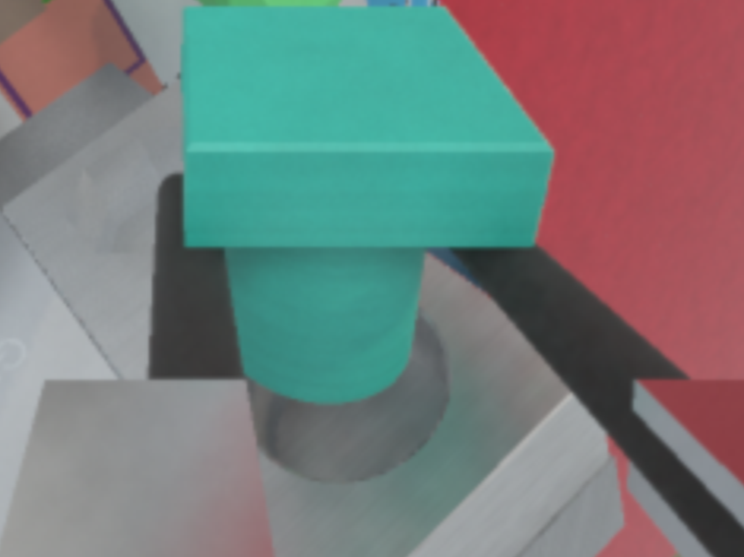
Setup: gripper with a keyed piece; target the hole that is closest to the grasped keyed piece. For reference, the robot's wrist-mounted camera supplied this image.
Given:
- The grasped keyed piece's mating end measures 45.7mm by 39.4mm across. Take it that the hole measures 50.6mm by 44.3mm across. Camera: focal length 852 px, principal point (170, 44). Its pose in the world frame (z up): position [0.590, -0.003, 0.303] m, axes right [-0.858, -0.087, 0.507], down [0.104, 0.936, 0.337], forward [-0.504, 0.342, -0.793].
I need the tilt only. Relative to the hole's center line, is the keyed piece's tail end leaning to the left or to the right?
right
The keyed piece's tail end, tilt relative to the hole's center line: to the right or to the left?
right
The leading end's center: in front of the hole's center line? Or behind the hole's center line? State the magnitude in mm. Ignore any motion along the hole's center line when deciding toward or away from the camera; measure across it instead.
4 mm behind
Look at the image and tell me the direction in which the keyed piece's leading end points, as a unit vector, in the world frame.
[-0.12, 0.99, -0.03]
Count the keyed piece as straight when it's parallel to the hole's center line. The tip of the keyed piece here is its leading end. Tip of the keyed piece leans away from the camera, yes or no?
No
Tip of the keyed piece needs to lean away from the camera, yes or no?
Yes
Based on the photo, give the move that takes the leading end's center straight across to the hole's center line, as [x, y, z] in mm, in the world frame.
[-0.1, -0.1, 4.0]
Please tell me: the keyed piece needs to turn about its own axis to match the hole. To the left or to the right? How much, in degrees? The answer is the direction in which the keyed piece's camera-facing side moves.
30.8° right
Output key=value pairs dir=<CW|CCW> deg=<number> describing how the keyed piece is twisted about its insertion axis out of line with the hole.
dir=CW deg=30.8
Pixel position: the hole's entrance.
(339, 372)
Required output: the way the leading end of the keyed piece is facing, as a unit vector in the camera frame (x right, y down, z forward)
[0.00, 0.91, 0.42]
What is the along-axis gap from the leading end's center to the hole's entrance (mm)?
11
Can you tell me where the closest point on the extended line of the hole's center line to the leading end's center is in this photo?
(326, 343)
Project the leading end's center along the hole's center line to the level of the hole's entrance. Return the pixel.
(326, 361)
